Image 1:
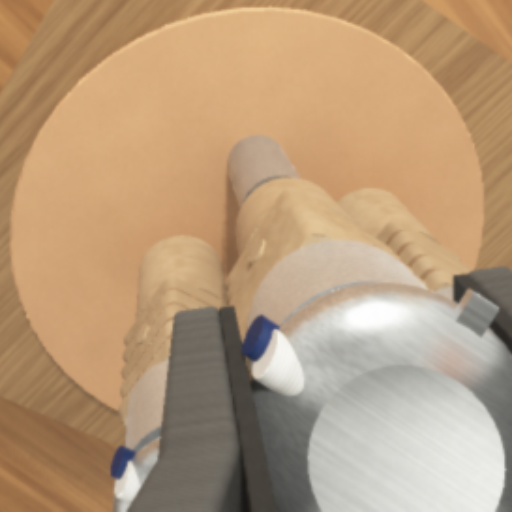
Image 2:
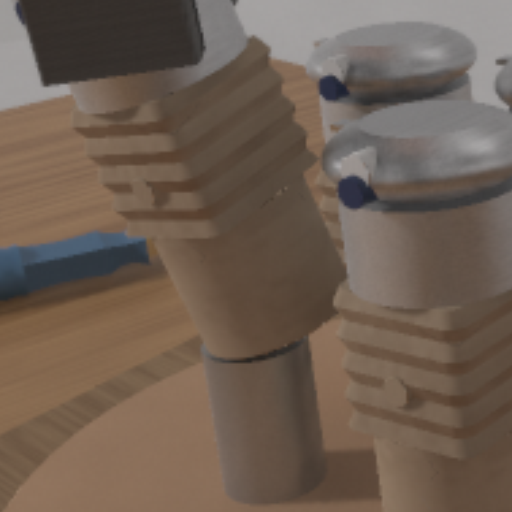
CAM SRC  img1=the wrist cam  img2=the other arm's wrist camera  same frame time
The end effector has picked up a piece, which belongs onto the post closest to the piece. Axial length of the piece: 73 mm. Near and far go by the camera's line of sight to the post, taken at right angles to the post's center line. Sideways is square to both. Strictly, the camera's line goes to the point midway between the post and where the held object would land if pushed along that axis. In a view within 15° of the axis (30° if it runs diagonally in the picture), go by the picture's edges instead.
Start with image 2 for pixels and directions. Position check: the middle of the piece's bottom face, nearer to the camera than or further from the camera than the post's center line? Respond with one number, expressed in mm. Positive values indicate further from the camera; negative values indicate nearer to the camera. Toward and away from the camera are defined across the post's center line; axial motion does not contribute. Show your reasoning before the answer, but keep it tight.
Image 2: leading end at (279, 314), post at (255, 340)
Image 1: leading end at (289, 231), post at (277, 208)
Let g be the gap along the axis, d the offset away from image 2's camera, and s the offset to the right in image 2
s ≈ 4.9 mm
In image 2 it looks 3.8 mm out along the axis: 0.92 g + 0.39 d = 3.8
In image 1 it looks 0.3 mm across the axis (right is positive): 0.99 d - 0.16 s = 0.3
Solving: g = 3.7 mm, d = 1.1 mm
Answer: +1.1
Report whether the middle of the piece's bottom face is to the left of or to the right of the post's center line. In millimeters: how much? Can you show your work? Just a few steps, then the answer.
Leading end at (279, 314), post at (255, 340)
Gap along the axis ≈ 3.7 mm
Pushed straight on, it lands at (282, 333)
Its miss has a component of 28.3 px to the right
Scale that way ≈ 5.78 px/mm
Offset = 28.3 / 5.78 = 4.9 mm
Answer: Right, 4.9 mm
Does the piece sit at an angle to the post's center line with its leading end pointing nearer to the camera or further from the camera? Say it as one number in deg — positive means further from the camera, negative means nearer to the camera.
+2
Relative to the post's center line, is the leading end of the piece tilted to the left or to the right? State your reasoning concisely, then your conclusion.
Leading end at (279, 314)
30 mm back along its center line: (210, 168)
If it were straight, that would be at (256, 154)
The difference has a component of 47.9 px to the left
At about 6.03 px/mm, that's 47.9 / 6.03 = 7.9 mm
Its back end leans asin(7.9 / 30) = 15° that way, so its leading end points to the right
Answer: Right
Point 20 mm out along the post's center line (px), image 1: (299, 256)
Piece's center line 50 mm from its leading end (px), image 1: (343, 340)
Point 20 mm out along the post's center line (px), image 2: (239, 235)
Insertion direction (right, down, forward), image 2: [0.06, 0.95, 0.31]
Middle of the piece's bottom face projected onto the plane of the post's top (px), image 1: (285, 223)
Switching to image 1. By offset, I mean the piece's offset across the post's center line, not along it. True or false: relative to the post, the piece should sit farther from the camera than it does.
False
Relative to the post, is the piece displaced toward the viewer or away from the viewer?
Away from the viewer
